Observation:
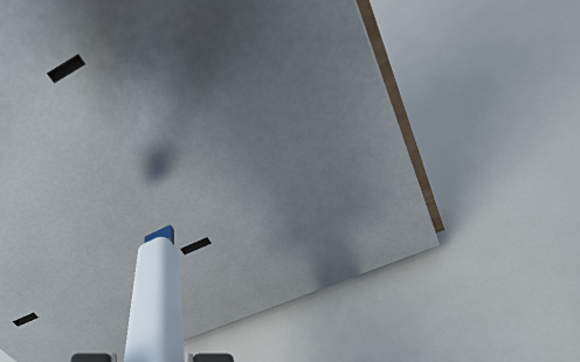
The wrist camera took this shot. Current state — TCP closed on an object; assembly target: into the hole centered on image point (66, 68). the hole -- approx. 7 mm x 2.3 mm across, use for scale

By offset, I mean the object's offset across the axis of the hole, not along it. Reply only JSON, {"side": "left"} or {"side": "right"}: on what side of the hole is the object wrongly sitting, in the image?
{"side": "right"}
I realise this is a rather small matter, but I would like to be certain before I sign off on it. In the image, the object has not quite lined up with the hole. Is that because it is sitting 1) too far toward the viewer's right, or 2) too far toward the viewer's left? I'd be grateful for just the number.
1
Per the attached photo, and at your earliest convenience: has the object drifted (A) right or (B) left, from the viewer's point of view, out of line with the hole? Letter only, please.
A
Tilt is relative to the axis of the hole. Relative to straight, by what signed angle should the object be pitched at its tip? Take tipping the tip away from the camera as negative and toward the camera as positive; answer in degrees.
+4°
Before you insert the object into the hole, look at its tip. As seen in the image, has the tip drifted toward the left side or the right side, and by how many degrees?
The right side, 2 degrees
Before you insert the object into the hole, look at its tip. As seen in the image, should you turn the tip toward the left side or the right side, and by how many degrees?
The left side, 2 degrees
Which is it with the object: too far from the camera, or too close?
Too far from the camera, 28.1 mm.
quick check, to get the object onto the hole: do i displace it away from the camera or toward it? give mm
toward the camera, 28.1 mm
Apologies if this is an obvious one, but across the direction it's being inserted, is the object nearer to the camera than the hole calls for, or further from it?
further
